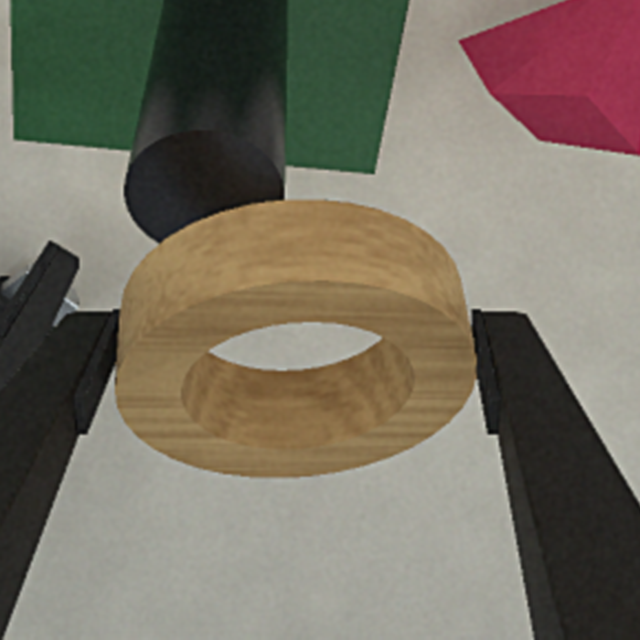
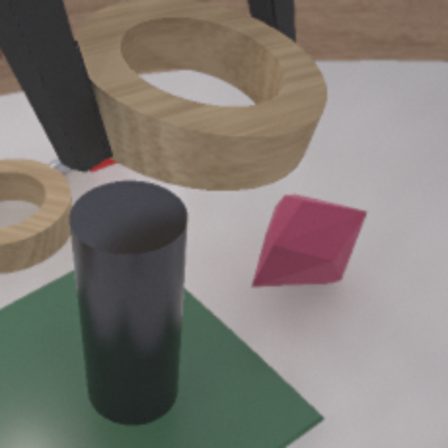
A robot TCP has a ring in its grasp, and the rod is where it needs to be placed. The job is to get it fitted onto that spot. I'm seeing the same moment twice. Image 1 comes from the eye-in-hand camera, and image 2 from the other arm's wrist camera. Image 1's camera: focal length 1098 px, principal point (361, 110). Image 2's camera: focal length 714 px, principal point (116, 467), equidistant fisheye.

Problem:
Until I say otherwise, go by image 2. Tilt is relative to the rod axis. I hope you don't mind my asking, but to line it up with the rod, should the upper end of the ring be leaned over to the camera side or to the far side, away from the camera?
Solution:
Far side
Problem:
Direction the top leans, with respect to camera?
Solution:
Toward the camera.
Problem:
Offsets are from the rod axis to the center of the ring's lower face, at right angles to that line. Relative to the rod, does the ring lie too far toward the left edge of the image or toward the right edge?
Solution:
It lies too far toward the right edge.
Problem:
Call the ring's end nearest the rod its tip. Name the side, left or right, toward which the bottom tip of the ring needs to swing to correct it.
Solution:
right
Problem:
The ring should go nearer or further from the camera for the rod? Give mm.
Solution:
Nearer, 7 mm.
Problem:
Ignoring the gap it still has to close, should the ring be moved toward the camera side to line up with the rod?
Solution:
Yes
